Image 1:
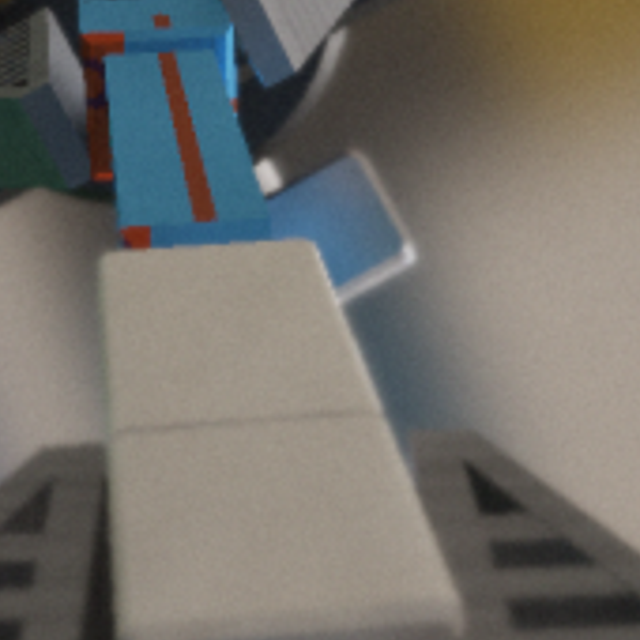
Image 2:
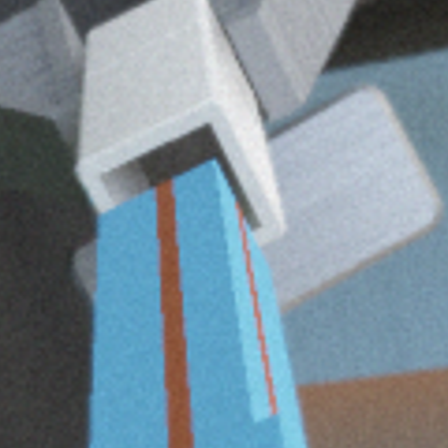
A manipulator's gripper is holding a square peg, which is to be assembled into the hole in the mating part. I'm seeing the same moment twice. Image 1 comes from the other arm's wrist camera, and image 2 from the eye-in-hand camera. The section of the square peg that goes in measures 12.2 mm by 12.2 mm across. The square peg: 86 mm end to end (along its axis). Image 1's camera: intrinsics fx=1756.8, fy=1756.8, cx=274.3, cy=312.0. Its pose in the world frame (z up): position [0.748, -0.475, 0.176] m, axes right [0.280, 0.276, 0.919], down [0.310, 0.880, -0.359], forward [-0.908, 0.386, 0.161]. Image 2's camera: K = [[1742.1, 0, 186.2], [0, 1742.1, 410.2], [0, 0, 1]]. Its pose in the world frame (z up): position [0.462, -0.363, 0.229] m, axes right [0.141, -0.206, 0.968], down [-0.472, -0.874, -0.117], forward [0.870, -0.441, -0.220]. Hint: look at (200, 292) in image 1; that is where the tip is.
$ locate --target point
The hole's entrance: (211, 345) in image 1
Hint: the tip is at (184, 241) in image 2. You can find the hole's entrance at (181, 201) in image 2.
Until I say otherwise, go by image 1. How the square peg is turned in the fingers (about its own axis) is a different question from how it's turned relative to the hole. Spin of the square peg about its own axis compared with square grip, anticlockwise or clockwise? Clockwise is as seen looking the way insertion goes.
anticlockwise
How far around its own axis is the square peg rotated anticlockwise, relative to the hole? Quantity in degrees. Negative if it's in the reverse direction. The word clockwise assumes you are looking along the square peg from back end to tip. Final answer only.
0
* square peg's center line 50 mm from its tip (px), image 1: (166, 127)
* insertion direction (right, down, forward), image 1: [0.11, 0.37, -0.92]
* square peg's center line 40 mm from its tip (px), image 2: (201, 430)
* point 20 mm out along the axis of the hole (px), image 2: (187, 274)
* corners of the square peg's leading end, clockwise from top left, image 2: (98, 214), (214, 158), (269, 267), (156, 319)
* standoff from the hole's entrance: 11.1 mm
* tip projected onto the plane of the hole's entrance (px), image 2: (181, 202)
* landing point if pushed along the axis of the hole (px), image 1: (210, 344)
